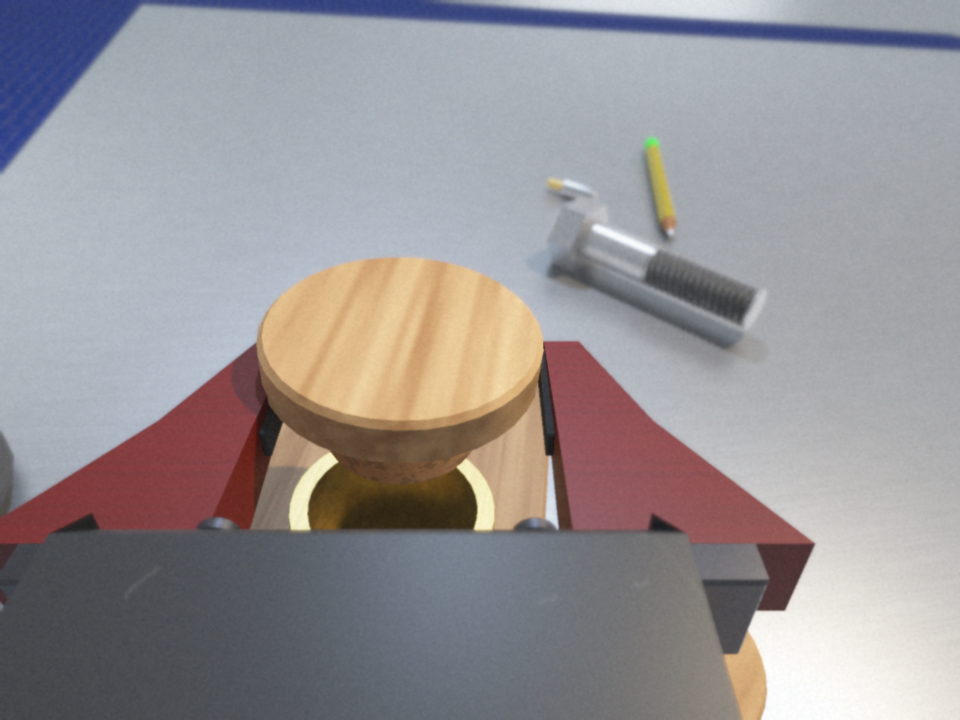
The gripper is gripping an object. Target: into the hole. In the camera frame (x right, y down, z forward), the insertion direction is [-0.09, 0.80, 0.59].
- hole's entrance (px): [393, 504]
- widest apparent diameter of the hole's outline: 171 px
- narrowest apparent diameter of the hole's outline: 129 px
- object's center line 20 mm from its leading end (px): [403, 341]
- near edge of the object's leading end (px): [400, 484]
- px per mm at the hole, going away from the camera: 3.7
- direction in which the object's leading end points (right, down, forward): [-0.08, 0.78, 0.62]
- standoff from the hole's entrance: 21.8 mm
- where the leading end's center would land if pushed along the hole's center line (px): [399, 504]

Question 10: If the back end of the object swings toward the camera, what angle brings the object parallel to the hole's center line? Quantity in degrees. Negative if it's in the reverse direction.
-2

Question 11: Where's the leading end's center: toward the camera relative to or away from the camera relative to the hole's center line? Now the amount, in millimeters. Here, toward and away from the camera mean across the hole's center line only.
away, 0.1 mm

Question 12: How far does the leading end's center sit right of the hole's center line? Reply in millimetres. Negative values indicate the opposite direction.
+1.1
